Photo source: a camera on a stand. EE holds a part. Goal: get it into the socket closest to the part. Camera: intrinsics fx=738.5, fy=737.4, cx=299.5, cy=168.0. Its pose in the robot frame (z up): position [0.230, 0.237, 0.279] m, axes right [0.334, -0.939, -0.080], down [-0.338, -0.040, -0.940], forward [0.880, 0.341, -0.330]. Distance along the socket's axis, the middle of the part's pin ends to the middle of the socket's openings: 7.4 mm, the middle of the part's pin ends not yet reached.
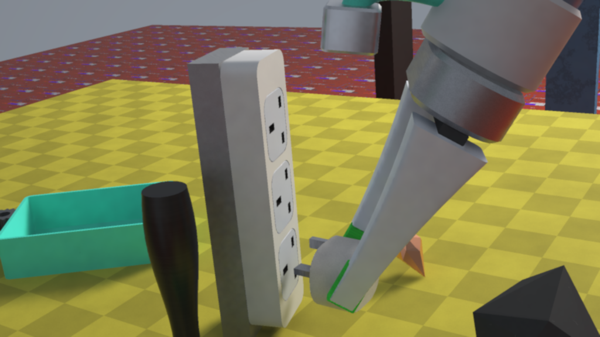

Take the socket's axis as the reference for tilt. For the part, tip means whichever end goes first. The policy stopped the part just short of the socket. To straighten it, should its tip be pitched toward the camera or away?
Its tip should be pitched toward the camera.
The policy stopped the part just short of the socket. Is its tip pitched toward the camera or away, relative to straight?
Its tip is pitched away from the camera.
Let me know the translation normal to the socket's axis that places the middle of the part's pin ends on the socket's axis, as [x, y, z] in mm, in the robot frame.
[-5.1, -0.2, 1.7]
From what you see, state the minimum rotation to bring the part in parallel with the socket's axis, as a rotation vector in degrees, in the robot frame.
[-1, 0, 15]
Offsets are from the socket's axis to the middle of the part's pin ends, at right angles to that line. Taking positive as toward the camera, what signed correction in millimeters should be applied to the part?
+5 mm
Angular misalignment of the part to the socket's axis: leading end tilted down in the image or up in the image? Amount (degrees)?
Up, 8 deg
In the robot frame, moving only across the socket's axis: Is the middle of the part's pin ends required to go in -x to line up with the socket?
Yes
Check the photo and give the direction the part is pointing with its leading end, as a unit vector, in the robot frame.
[0.22, 0.97, 0.01]
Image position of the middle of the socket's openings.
[289, 264]
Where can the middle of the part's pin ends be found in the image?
[303, 263]
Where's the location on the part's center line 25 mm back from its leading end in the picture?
[338, 271]
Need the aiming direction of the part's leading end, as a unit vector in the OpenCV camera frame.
[-0.84, -0.13, 0.52]
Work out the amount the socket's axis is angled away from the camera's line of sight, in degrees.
72 deg
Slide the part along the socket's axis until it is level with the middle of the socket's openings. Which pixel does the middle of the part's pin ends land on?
[292, 262]
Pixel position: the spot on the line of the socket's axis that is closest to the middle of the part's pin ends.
[300, 265]
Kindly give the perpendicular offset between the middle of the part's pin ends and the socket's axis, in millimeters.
5 mm
